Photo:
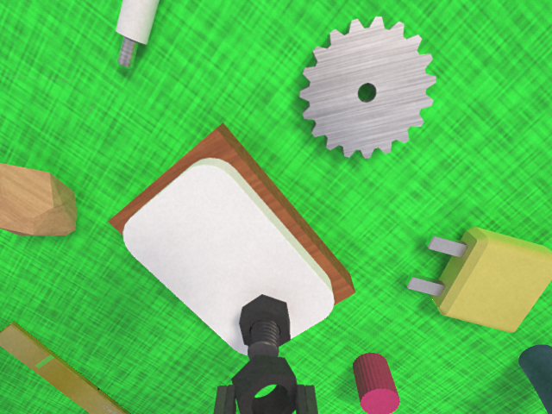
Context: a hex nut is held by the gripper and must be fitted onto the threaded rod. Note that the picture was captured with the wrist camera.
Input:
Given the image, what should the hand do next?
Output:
Swing the hex nut's tail end 20.3 degrees left and 12.1 degrees away from the camera, pivoting on its leading end. Move the hex nut 1 mm towards the camera. Then guide it straight on.
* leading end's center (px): (261, 380)
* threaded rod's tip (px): (262, 354)
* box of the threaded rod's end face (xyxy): [247, 342, 278, 366]
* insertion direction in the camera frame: [0.03, -0.38, 0.93]
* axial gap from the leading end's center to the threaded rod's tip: 11 mm
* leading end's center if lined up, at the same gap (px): (260, 378)
